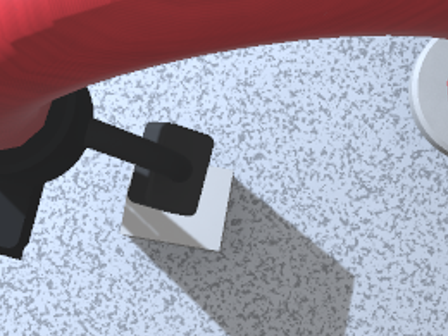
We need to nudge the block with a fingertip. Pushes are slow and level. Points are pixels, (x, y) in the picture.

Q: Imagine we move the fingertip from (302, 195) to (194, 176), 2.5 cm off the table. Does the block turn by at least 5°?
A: Yes.
